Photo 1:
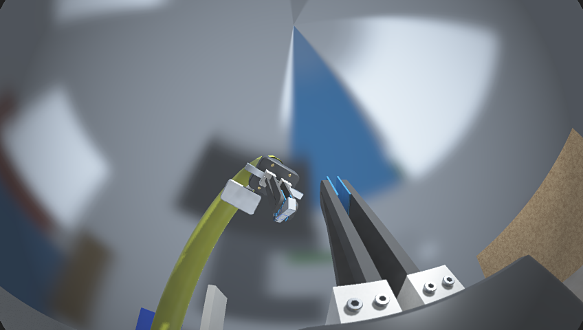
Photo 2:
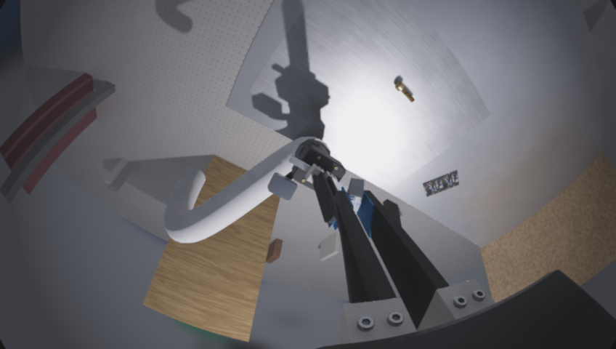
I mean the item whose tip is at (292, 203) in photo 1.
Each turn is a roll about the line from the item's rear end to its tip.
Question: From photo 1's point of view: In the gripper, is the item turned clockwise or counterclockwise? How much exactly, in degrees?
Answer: Counterclockwise, 13°
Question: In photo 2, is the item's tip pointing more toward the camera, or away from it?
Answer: Away
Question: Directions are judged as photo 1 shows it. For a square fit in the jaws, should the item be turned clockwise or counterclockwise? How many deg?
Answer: Clockwise, 13°
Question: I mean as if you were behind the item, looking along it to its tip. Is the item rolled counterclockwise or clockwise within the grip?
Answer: Clockwise
